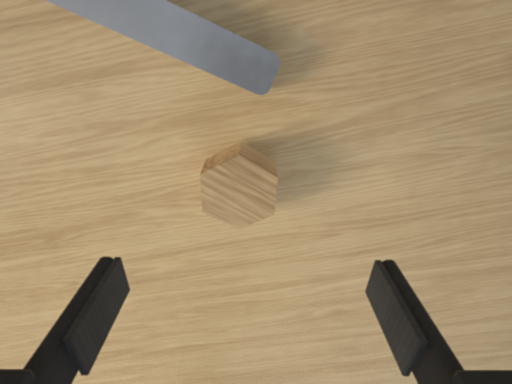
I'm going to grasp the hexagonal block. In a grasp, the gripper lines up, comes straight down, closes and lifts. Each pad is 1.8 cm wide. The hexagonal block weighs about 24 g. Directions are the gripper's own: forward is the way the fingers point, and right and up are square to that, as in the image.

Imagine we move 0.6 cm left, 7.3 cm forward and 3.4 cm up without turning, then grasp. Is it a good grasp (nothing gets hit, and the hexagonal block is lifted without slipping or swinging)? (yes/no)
no

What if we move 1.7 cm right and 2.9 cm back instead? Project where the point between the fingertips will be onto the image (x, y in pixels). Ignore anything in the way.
[301, 344]

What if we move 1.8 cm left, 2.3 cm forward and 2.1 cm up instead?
[209, 199]
